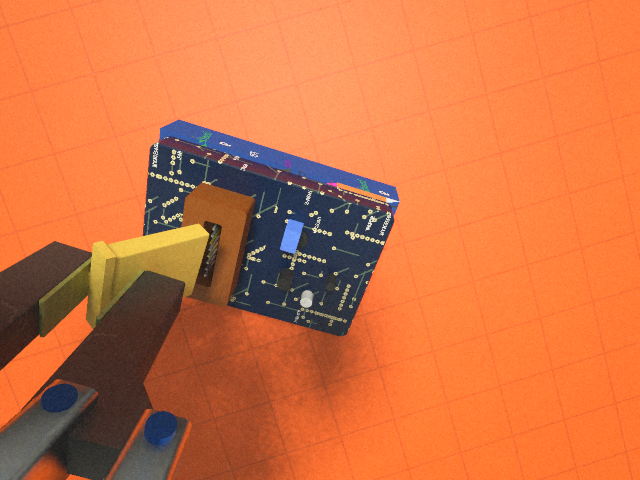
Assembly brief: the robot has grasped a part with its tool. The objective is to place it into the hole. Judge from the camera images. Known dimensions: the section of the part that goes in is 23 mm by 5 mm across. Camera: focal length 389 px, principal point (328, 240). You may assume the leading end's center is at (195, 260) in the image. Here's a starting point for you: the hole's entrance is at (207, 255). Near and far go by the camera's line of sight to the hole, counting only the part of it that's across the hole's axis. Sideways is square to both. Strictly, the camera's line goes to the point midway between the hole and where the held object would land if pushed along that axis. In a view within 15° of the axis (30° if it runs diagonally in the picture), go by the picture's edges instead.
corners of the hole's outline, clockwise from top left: (204, 220), (222, 225), (210, 287), (194, 283)
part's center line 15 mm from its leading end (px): (143, 276)
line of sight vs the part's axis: 58°
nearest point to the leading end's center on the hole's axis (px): (193, 275)
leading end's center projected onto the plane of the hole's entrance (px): (209, 241)

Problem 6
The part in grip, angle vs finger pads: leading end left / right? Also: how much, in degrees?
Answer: 34° right

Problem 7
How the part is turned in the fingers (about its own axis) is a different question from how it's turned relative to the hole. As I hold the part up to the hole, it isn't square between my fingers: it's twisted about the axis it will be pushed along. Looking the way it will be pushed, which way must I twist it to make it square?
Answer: Counterclockwise

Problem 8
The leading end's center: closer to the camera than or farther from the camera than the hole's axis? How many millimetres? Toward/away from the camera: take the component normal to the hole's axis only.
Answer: 4.9 mm closer

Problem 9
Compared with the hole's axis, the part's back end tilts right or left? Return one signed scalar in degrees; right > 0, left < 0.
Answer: -32

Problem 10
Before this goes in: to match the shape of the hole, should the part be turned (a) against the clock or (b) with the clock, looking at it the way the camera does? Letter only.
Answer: a

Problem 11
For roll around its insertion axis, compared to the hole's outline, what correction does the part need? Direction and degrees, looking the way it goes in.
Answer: Counterclockwise 8°
